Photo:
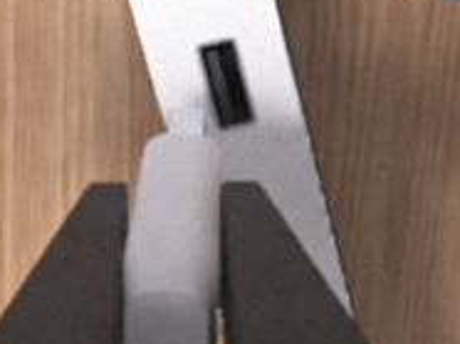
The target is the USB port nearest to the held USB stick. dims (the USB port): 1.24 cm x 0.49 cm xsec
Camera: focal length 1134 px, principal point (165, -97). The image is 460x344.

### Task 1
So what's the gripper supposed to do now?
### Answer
Tilt the held USB stick's back end 3 degrees right, pivoting on its leading end. Turn it 14 degrees counterclockwise, as seen from its back end. Move the held USB stick 5 mm right and 4 mm towards the camera. Then slide it straight in.
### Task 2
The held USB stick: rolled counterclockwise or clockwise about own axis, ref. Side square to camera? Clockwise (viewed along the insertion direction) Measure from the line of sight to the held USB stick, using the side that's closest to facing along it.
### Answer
Counterclockwise
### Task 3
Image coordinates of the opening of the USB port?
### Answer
(226, 84)
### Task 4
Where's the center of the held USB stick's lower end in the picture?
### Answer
(187, 150)
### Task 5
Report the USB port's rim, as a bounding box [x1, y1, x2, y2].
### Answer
[197, 38, 254, 129]
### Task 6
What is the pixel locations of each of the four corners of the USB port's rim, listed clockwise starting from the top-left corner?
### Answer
(197, 46), (233, 38), (254, 121), (219, 129)
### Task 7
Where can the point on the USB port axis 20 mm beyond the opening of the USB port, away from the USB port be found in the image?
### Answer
(231, 151)
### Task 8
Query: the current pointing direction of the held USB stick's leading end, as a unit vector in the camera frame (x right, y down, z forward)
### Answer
[0.07, -0.26, 0.96]
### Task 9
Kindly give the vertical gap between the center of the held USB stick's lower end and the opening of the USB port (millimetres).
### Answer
10 mm
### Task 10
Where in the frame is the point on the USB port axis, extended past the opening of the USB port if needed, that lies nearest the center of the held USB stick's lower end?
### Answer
(229, 116)
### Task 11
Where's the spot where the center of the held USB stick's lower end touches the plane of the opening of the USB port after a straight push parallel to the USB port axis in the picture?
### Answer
(187, 115)
